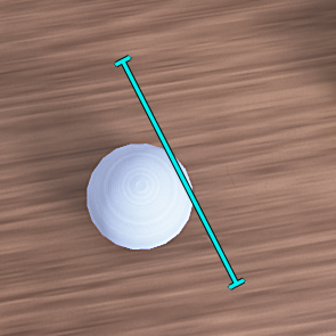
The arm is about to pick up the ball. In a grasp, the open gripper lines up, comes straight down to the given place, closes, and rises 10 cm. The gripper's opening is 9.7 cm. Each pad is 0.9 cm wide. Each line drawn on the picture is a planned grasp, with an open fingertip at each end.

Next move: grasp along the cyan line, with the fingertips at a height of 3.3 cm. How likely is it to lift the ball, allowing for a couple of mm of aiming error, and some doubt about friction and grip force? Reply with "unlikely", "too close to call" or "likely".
unlikely
